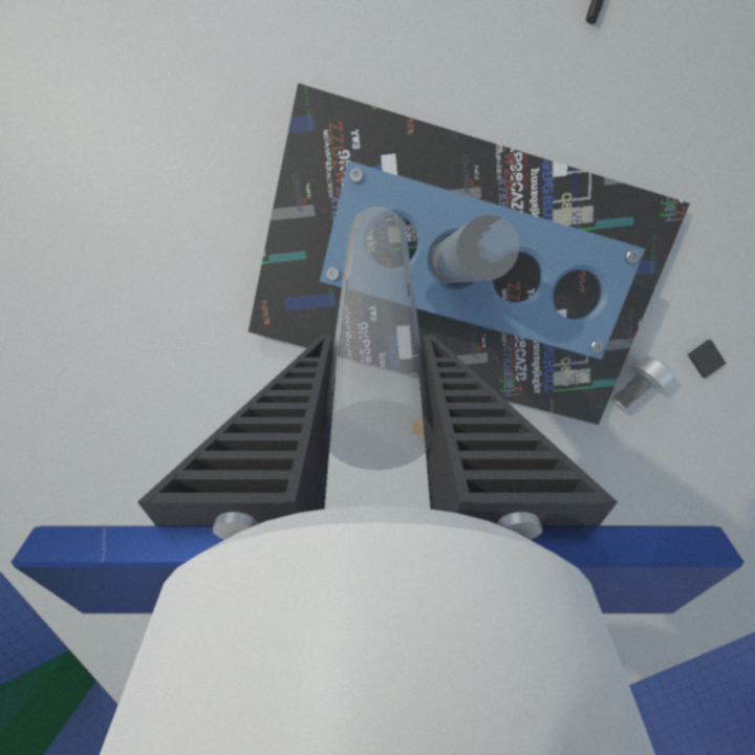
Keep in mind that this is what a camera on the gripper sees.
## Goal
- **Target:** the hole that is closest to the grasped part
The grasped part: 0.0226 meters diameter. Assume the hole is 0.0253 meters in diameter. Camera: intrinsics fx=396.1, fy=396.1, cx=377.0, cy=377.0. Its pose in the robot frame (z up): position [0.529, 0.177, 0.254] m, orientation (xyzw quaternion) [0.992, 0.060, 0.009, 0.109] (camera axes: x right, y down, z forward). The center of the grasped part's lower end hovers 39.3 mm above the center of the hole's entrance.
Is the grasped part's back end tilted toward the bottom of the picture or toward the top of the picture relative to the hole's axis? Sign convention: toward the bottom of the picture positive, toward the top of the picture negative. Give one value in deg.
30
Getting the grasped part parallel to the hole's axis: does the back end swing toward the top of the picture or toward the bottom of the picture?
Up
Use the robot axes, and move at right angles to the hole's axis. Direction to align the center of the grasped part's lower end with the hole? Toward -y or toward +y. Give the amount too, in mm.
2.9 mm +y
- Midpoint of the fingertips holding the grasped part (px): (377, 357)
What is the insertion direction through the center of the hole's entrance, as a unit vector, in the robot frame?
[0.00, 0.00, -1.00]
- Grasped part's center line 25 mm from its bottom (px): (377, 264)
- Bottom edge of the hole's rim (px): (392, 267)
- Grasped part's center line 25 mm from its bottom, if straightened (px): (377, 225)
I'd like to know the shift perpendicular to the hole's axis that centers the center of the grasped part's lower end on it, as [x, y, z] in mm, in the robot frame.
[7.5, 2.9, 0.0]
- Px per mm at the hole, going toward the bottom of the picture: 2.1
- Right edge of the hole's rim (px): (418, 241)
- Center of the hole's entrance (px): (392, 241)
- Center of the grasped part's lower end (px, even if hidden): (377, 235)
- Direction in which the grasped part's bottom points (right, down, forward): [0.00, -0.67, 0.74]
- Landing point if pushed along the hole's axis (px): (377, 245)
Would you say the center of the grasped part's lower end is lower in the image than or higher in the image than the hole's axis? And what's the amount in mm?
2.0 mm lower
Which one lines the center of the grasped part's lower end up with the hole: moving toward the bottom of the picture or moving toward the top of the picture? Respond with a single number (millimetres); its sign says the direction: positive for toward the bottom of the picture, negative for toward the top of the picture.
-2.0
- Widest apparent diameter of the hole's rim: 54 px
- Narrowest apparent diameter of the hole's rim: 51 px
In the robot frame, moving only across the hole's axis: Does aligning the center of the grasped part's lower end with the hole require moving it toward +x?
Yes
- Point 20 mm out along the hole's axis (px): (394, 236)
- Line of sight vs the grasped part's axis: 23°
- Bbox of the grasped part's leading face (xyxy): [352, 209, 402, 258]
